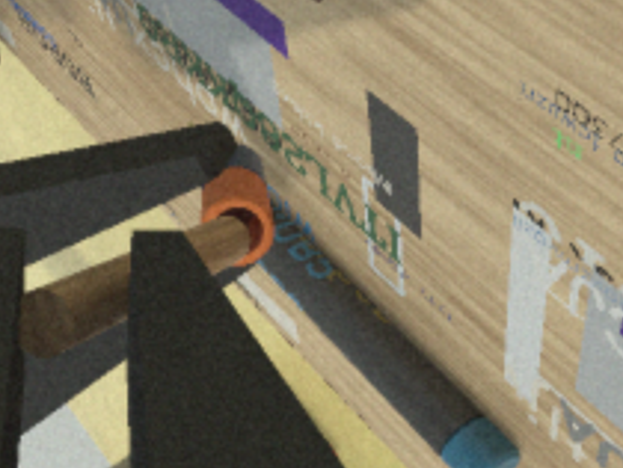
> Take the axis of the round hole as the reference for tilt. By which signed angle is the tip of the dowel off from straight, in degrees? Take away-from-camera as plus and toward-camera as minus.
+10°
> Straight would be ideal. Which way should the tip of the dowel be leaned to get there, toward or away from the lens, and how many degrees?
Toward the lens, 10°
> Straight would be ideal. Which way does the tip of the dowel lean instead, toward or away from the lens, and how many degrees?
Away from the lens, 10°
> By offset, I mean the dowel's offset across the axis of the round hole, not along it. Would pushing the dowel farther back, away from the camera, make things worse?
No
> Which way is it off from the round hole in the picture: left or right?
Left
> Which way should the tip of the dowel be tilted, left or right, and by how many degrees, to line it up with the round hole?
Left, 17 degrees
